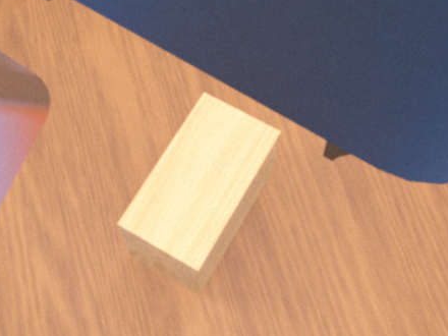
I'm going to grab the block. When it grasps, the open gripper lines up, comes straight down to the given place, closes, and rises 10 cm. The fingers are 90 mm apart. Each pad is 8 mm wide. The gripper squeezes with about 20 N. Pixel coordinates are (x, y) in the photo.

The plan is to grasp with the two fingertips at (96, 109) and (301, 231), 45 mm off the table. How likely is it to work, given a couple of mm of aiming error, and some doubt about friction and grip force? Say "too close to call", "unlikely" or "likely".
too close to call
